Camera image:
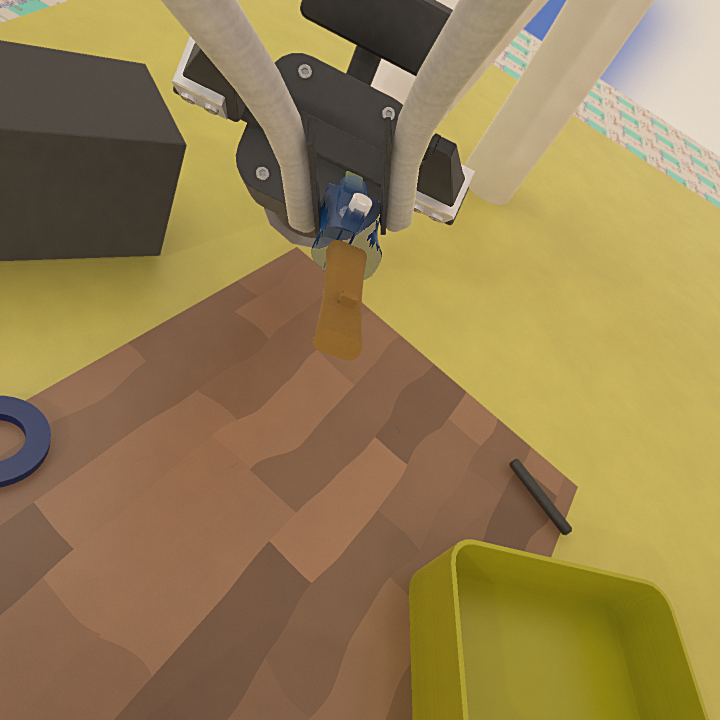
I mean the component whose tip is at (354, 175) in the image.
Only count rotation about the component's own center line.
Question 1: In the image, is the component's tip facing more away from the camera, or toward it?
Away

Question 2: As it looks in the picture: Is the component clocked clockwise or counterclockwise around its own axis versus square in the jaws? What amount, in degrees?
Clockwise, 25°
